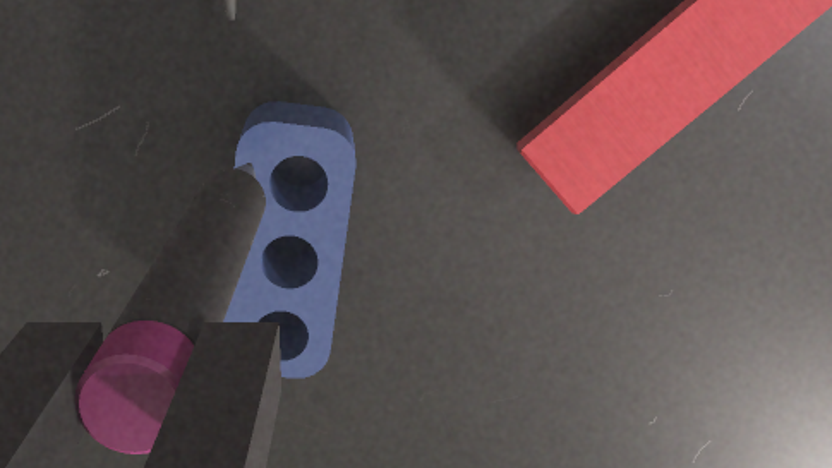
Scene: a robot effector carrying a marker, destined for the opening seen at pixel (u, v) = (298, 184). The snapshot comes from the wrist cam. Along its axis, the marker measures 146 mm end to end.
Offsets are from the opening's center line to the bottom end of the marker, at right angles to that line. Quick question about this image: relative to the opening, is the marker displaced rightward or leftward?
It's displaced leftward.
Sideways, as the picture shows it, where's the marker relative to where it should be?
Too far left
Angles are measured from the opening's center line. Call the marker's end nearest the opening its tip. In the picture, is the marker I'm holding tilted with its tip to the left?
No
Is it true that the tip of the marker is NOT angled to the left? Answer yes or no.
yes
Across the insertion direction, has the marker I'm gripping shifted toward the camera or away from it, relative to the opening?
It has shifted toward the camera.
